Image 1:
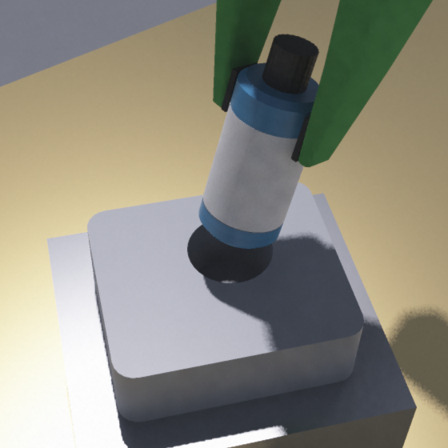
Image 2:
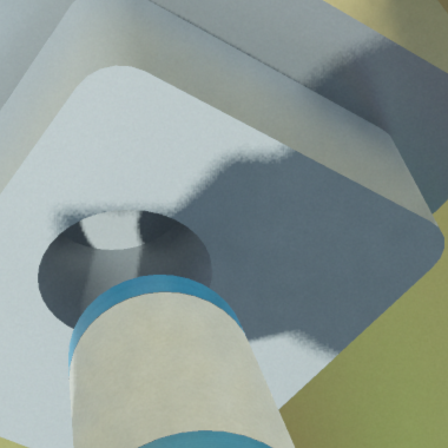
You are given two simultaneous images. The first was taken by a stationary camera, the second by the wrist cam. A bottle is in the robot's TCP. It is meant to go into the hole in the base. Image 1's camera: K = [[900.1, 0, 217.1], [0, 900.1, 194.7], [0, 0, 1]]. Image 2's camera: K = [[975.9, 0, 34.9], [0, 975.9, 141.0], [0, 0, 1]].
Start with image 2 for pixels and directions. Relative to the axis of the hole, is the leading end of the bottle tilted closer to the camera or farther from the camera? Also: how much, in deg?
Farther, 17.8°
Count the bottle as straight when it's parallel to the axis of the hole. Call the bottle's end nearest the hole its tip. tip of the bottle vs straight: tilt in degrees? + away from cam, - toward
+17.8°
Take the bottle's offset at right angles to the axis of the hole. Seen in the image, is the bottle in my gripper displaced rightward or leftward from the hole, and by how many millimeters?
Rightward, 3 mm
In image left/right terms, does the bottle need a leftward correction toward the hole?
Yes
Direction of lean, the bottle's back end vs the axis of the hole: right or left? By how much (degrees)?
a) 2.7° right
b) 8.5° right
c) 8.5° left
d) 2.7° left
a
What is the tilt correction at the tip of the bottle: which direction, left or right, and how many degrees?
Right, 2.7°
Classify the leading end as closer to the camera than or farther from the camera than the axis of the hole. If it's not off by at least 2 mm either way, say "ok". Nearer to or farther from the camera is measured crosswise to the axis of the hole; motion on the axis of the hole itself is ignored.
ok
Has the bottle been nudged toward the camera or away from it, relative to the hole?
Away from it
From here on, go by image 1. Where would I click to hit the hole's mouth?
(230,249)
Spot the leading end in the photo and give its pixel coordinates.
(237,225)
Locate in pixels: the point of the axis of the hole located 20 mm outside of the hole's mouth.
(231,208)
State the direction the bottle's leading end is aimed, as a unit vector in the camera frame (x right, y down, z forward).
[-0.24, 0.80, 0.55]
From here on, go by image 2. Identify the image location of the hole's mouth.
(124,278)
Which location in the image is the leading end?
(155,349)
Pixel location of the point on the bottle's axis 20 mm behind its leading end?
(173,423)
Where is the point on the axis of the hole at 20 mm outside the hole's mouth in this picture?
(134,370)
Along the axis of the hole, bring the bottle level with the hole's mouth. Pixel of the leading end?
(146,281)
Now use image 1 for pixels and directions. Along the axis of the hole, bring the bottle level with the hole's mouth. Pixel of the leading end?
(236,256)
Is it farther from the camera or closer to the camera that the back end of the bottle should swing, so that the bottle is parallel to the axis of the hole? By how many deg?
Closer, 13.2°
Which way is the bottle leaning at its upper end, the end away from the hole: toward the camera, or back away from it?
Back away from it
